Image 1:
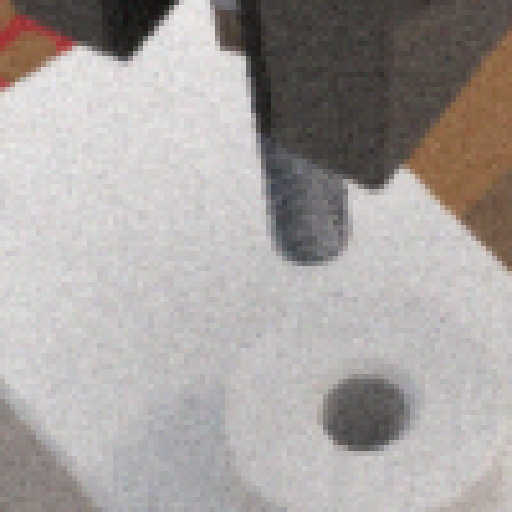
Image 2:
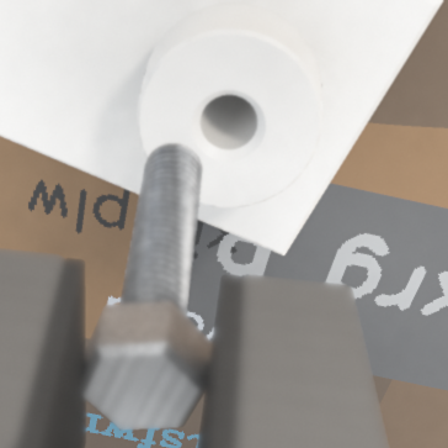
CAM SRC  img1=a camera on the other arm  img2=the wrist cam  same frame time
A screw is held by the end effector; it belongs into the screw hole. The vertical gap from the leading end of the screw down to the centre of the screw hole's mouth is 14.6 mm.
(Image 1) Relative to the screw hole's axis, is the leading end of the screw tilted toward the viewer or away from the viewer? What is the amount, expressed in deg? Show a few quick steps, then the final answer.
If it were straight, the screw would be seen about 37° from end-on
It's seen about 35° from end-on
Its tail end leans 37 - 35 = 2° toward the viewer, so its leading end points away from the viewer
Final answer: Away, 2°

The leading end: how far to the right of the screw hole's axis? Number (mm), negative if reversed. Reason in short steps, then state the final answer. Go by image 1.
Leading end at [311, 235], screw hole at [363, 405]
Gap along the axis ≈ 14.6 mm
Pushed straight in, it lands at [323, 352]
Its miss has a component of 34.3 px to the left
Scale that way ≈ 13.51 px/mm
Offset = 34.3 / 13.51 = 2.5 mm
Final answer: -2.5

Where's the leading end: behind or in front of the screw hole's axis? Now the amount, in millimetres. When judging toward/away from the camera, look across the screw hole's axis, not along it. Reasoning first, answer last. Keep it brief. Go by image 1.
Image 1: leading end at [311, 235], screw hole at [363, 405]
Image 2: leading end at [173, 168], screw hole at [228, 126]
Let g be the gap along the axis, d the offset away from image 1's camera, and s the offset to the right in image 1
s ≈ -2.5 mm
In image 1 it looks 12.5 mm out along the axis: 0.57 g + 0.82 d + 0.01 s = 12.5
In image 2 it looks 4.4 mm out along the axis: 0.45 g - 0.71 d - 0.54 s = 4.4
Solving: g = 14.7 mm, d = 5.0 mm
Final answer: Behind, 5.0 mm

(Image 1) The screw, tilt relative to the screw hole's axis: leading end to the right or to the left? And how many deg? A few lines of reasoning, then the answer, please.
Leading end at [311, 235]
10 mm back along its center line: [301, 154]
If it were straight, that would be at [302, 150]
The difference has a component of 2.1 px to the left
At about 14.26 px/mm, that's 2.1 / 14.26 = 0.1 mm
Its tail end leans asin(0.1 / 10) = 1° that way, so its leading end points to the right
Final answer: Right, 1°
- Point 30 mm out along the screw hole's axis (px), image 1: [340, 156]
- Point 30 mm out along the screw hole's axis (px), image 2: [212, 283]
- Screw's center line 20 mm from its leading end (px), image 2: [155, 292]
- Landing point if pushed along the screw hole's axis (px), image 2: [185, 101]

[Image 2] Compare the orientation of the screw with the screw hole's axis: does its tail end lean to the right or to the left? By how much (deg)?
Right, 1°

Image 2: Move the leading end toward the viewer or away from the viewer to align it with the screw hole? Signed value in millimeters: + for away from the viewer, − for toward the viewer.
+2.3

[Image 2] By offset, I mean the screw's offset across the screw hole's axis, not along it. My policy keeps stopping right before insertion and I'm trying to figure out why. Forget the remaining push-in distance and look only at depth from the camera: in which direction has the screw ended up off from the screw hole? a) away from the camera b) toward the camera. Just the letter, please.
b
